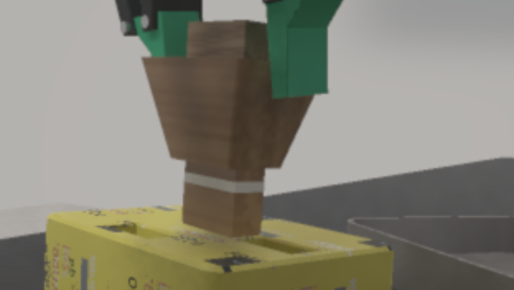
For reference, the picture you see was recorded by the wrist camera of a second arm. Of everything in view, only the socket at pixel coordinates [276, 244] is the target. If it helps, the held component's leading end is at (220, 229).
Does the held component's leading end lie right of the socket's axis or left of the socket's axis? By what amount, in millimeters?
left, 19.4 mm

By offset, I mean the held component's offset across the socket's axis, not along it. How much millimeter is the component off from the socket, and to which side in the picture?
19.4 mm to the left

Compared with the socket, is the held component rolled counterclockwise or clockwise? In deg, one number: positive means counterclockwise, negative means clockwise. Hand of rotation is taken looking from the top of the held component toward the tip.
+0.3

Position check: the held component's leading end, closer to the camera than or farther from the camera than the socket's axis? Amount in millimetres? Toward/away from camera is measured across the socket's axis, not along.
Can't tell exactly from this view: somewhere between 6.0 mm closer and 7.0 mm farther. A closer look or another angle would help.

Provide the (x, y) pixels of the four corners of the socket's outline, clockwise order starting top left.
(235, 238), (263, 236), (319, 250), (291, 253)

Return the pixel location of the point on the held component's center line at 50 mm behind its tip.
(229, 81)

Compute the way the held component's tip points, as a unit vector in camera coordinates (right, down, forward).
[-0.07, 0.99, 0.08]

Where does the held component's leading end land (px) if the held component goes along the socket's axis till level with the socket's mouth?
(219, 240)
